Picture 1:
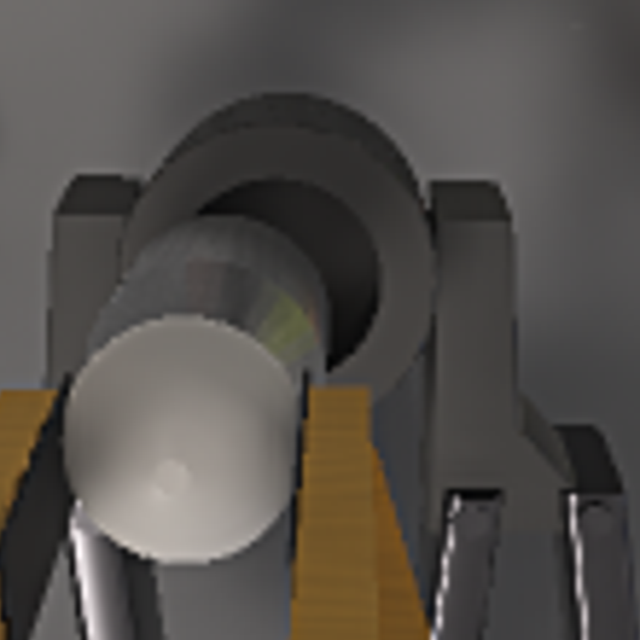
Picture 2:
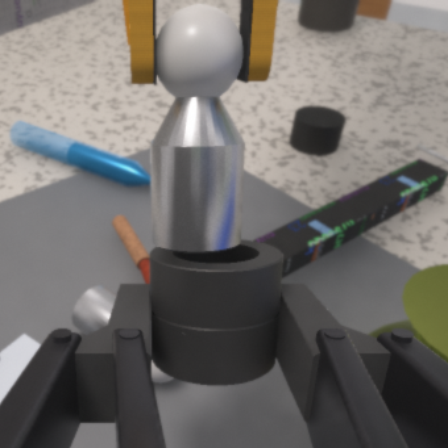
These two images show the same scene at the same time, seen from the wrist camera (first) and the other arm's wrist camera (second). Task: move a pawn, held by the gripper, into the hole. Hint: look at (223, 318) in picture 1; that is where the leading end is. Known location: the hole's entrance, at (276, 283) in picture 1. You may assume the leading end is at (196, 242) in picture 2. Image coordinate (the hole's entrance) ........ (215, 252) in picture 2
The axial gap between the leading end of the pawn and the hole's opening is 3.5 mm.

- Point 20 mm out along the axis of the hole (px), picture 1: (267, 324)
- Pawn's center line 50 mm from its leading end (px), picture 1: (176, 461)
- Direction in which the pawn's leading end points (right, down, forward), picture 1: [-0.06, -0.18, 0.98]
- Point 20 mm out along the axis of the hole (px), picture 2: (217, 175)
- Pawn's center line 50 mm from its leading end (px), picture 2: (198, 26)
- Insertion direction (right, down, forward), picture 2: [0.02, 0.93, 0.36]
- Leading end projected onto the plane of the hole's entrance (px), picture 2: (195, 255)
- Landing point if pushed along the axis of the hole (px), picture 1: (225, 311)
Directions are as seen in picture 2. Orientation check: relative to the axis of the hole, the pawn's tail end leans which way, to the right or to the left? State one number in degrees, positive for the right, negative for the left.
0
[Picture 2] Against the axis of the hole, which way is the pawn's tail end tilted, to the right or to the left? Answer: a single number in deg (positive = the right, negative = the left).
0
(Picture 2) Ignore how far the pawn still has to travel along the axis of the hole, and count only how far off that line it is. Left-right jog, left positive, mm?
-5.1 mm
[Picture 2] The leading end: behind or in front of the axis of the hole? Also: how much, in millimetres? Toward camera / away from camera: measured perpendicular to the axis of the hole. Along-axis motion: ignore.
In front, 3.9 mm
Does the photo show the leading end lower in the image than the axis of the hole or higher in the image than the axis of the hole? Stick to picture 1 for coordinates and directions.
Lower
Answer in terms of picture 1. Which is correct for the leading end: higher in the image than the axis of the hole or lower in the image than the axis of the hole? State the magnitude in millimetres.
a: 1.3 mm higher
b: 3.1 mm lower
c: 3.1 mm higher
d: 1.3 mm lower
b
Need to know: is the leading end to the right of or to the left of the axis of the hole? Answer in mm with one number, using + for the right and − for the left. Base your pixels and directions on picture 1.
-5.6
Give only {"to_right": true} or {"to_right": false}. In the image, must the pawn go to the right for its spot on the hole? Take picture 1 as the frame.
{"to_right": true}
